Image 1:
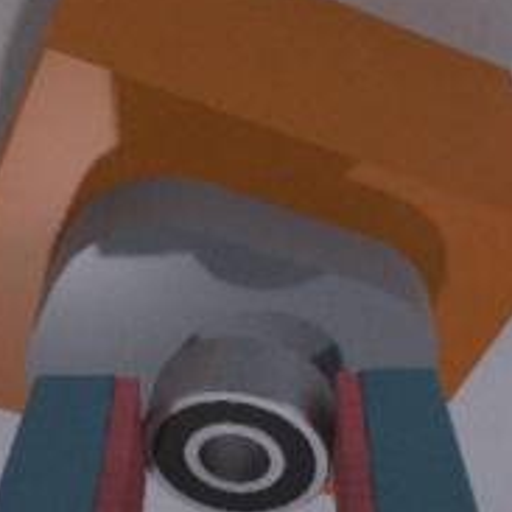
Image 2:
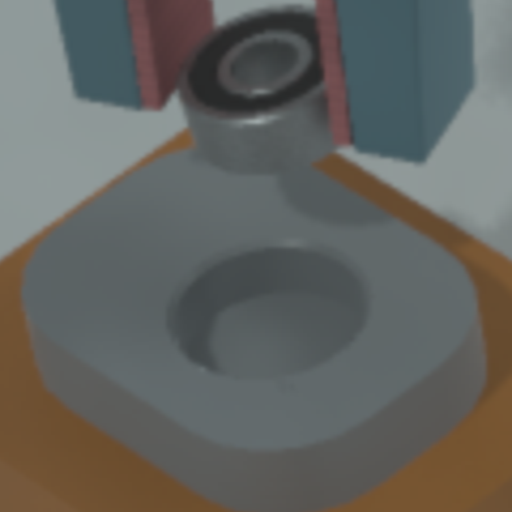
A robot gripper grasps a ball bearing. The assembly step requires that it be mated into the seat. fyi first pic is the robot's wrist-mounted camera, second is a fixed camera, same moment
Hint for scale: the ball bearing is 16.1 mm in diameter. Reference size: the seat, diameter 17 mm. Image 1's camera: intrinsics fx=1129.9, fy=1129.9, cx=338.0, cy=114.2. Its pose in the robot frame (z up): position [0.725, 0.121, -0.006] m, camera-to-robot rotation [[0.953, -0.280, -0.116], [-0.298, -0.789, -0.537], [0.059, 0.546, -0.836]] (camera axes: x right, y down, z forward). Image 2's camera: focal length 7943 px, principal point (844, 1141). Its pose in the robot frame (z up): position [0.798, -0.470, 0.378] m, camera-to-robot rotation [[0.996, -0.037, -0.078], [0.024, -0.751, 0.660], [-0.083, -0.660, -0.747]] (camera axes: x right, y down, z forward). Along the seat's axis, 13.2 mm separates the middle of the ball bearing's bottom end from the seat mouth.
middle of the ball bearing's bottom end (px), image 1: (245, 404)
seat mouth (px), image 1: (259, 376)
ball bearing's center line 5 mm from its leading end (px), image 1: (236, 450)
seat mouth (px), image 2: (269, 308)
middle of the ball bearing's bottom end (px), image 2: (282, 115)
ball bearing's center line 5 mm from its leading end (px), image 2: (267, 70)
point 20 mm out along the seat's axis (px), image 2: (237, 135)
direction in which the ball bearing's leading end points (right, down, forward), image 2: [0.22, 0.68, 0.70]
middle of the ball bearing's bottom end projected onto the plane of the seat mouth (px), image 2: (303, 228)
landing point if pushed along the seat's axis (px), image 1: (246, 300)
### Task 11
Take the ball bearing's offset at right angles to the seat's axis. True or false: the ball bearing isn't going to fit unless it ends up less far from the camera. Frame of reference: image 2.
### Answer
True
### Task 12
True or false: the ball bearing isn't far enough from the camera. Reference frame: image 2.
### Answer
False
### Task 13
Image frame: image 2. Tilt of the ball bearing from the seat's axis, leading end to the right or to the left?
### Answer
right
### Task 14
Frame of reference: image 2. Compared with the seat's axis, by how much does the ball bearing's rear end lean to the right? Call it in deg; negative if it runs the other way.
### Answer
-7
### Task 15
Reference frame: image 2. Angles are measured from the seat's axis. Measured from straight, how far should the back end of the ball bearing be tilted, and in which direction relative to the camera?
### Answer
4°, toward the camera
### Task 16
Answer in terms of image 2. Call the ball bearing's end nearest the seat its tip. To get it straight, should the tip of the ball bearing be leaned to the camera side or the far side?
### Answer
Lean it 4° to the far side.
